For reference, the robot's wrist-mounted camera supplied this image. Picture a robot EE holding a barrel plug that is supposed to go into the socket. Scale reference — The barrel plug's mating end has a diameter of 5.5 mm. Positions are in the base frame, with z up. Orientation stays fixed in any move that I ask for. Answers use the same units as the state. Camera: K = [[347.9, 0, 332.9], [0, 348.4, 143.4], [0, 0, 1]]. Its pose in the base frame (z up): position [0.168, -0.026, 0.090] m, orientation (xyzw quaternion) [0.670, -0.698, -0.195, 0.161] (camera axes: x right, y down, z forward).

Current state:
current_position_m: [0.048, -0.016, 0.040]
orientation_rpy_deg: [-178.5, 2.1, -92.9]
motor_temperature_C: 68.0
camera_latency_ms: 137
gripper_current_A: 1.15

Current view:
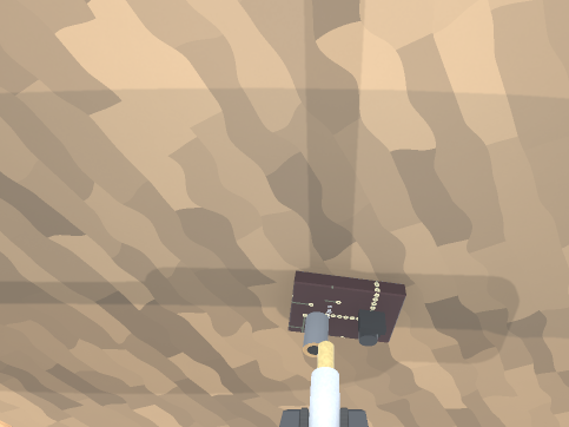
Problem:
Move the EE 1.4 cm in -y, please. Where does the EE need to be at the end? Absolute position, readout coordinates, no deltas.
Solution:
[0.048, -0.030, 0.040]
